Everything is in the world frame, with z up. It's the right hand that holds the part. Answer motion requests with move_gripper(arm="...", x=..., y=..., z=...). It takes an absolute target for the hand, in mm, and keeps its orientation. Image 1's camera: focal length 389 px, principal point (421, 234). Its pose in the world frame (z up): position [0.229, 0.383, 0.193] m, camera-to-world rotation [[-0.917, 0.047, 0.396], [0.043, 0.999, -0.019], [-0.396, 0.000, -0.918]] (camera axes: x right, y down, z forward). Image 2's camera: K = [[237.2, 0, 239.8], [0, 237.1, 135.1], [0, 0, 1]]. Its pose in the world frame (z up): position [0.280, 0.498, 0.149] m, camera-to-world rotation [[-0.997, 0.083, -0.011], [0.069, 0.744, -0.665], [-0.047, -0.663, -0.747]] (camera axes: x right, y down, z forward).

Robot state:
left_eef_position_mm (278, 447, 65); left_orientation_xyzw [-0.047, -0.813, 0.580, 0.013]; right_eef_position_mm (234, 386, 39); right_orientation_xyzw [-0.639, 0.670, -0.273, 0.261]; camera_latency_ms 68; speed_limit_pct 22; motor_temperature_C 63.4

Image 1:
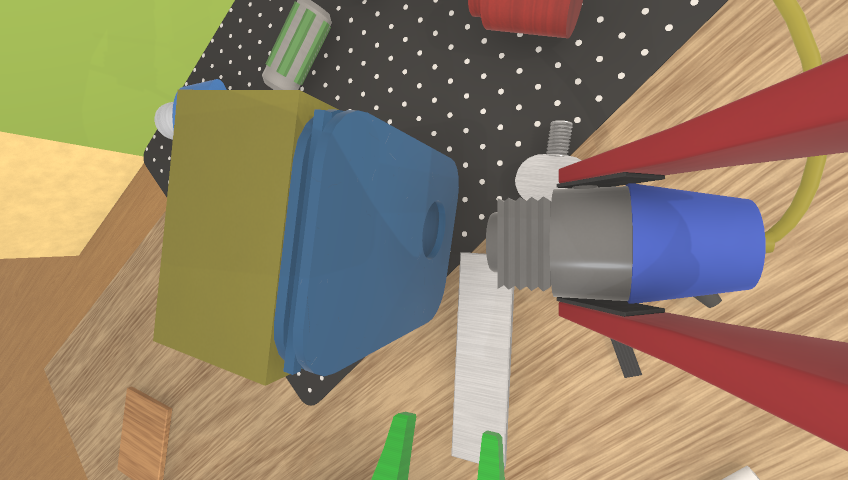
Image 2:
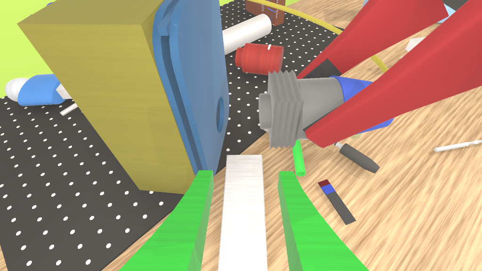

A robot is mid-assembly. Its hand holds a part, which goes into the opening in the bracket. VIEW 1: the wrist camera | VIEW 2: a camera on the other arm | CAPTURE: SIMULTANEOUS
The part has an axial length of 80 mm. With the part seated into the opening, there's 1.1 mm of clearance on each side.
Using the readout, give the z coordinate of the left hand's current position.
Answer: 65 mm
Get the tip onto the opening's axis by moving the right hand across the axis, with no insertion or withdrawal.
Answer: move_gripper(arm="right", x=234, y=385, z=33)
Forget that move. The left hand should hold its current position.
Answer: move_gripper(arm="left", x=278, y=447, z=65)
